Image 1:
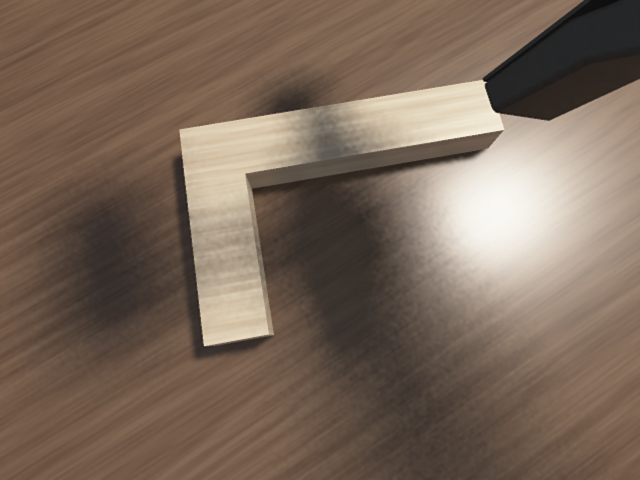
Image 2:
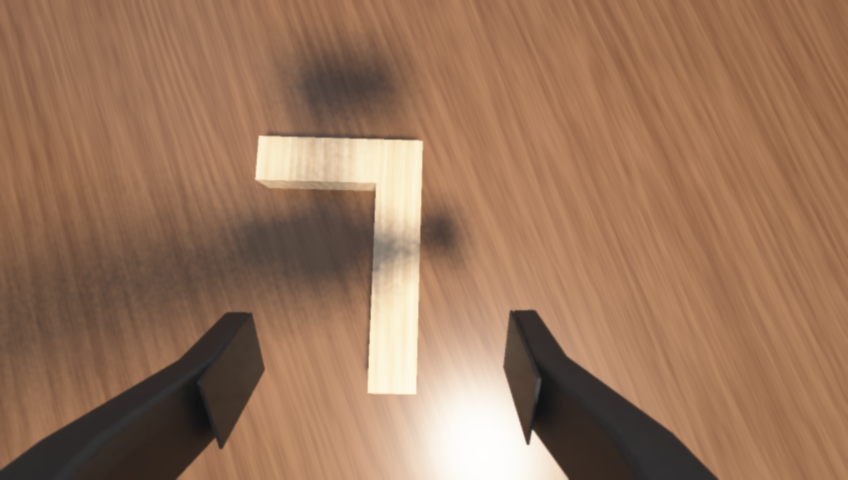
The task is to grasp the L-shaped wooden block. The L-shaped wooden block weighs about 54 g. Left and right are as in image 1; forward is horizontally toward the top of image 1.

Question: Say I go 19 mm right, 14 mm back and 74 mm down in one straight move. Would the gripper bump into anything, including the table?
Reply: No.
